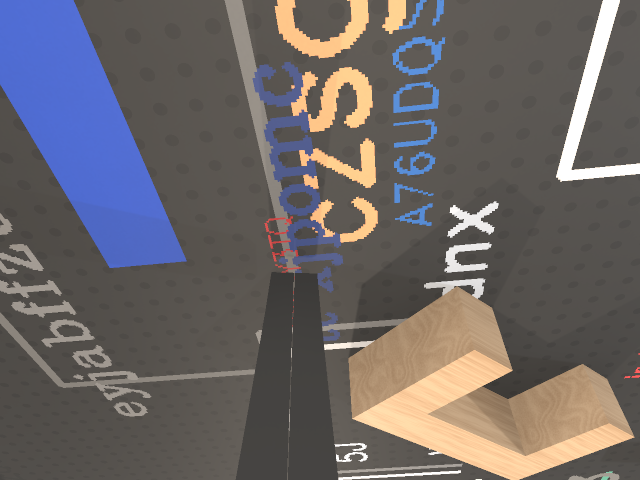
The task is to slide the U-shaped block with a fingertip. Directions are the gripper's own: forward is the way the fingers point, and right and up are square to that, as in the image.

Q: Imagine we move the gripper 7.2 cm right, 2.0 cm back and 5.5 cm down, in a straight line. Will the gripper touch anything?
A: Yes
